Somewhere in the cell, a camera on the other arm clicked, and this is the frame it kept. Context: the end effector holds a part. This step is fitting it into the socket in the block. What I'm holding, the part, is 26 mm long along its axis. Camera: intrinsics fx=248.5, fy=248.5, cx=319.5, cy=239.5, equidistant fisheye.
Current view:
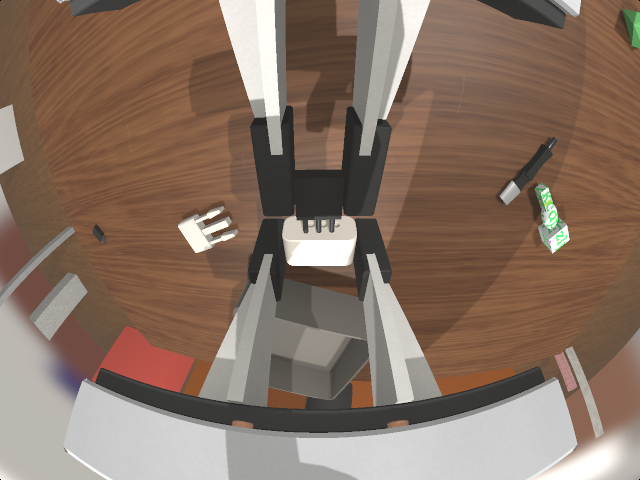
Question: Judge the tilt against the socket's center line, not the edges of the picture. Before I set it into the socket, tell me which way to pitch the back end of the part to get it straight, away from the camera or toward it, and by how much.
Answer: Toward the camera by 3°

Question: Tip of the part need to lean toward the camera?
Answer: No

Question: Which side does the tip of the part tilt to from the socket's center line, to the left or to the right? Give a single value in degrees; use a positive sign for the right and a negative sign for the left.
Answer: 0

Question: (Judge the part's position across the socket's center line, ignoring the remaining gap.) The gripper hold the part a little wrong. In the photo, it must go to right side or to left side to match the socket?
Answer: Right side

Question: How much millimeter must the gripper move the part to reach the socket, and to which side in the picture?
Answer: 1.9 mm to the right

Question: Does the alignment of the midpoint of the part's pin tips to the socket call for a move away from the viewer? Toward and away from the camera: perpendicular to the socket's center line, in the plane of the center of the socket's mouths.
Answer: yes

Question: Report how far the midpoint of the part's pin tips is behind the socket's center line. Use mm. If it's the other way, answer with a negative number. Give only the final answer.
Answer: -4.3
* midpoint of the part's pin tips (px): (318, 231)
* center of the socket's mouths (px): (323, 224)
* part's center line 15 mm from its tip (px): (318, 199)
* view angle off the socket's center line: 46°
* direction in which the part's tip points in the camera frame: [0.00, 0.71, 0.70]

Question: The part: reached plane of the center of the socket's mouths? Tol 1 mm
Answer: yes
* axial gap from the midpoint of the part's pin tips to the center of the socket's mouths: 0.5 mm
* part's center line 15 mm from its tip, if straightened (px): (318, 201)
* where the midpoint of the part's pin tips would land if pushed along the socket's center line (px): (318, 232)
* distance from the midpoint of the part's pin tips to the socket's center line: 4.7 mm
